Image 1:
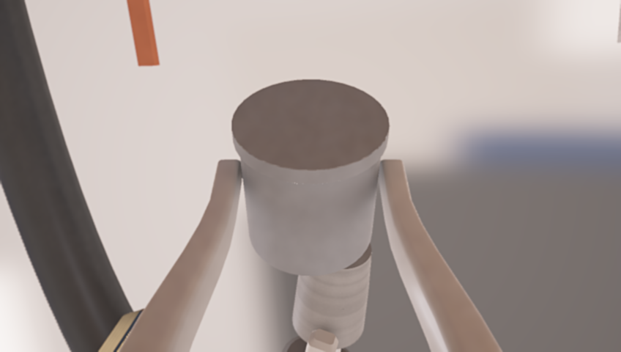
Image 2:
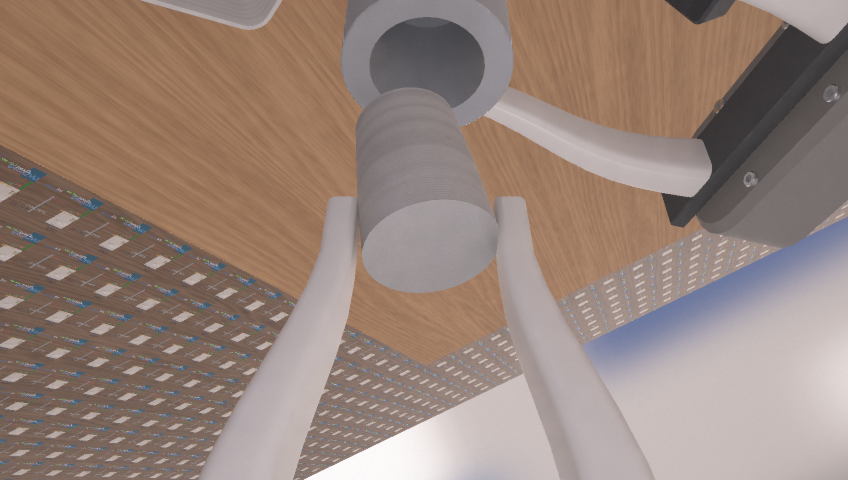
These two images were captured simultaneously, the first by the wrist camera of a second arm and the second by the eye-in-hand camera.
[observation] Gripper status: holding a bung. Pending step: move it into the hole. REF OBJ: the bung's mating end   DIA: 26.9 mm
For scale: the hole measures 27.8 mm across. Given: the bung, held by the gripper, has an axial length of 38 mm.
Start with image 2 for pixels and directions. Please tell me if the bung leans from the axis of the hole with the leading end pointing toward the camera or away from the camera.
away

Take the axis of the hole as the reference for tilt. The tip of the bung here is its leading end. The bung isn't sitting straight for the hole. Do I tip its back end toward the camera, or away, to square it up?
Away

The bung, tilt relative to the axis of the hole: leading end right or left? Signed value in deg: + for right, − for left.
-9.1

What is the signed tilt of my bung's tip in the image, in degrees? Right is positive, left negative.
-9.1°

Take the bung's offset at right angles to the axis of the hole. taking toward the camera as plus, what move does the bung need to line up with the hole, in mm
+9 mm

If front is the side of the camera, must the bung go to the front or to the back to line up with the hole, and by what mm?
To the front, 9 mm.

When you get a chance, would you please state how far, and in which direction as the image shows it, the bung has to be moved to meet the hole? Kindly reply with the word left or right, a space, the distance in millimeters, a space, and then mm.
right 5 mm

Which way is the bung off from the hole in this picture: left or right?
left
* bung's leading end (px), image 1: (338, 245)
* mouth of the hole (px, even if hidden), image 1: (310, 227)
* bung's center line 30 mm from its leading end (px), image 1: (330, 305)
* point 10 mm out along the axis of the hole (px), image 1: (310, 247)
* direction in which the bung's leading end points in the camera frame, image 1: [0.07, -0.84, -0.54]
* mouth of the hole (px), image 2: (427, 68)
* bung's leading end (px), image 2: (405, 129)
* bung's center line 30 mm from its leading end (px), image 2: (425, 219)
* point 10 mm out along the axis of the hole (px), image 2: (427, 94)
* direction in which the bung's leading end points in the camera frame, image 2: [-0.16, -0.74, 0.65]
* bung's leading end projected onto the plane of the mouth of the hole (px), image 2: (406, 97)
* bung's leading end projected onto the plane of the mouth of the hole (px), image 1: (339, 222)
